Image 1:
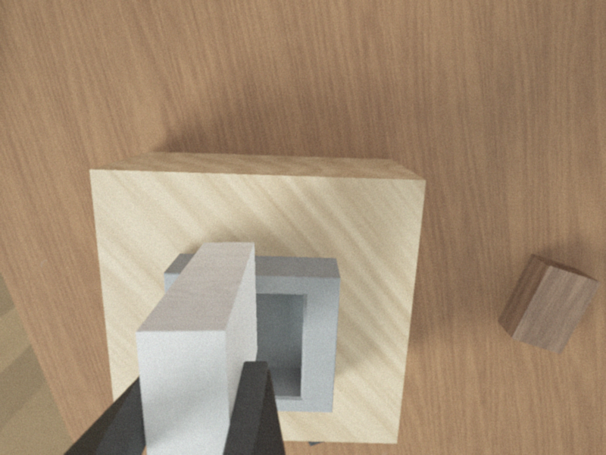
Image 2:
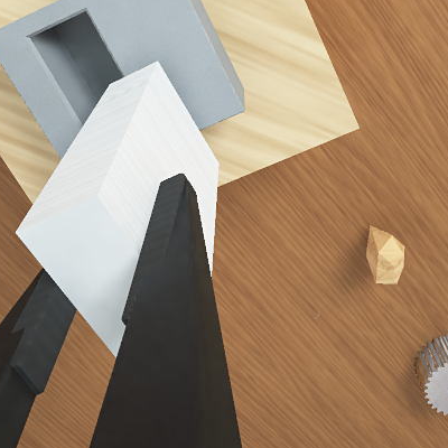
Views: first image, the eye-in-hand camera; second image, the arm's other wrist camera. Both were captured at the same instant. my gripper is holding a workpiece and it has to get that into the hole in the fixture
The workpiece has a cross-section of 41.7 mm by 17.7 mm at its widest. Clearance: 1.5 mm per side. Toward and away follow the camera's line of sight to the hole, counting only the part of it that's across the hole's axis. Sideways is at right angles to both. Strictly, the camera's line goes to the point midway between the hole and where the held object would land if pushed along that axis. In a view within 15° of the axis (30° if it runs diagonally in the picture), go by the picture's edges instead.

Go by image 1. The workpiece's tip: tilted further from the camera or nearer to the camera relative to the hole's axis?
Further
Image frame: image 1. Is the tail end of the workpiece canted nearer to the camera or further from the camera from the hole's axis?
Nearer
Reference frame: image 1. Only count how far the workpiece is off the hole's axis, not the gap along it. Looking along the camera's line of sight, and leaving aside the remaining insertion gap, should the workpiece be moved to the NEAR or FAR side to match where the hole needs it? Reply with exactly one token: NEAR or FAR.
FAR
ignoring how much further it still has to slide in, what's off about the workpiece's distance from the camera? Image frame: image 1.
it's too close
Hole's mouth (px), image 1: (275, 348)
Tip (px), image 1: (231, 297)
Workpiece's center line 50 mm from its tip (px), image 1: (204, 373)
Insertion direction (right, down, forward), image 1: [0.00, -0.27, 0.96]
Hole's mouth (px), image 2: (91, 85)
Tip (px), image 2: (166, 125)
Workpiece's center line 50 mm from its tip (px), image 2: (135, 228)
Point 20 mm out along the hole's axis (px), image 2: (71, 109)
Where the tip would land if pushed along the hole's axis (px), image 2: (167, 121)
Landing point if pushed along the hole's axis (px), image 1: (232, 294)
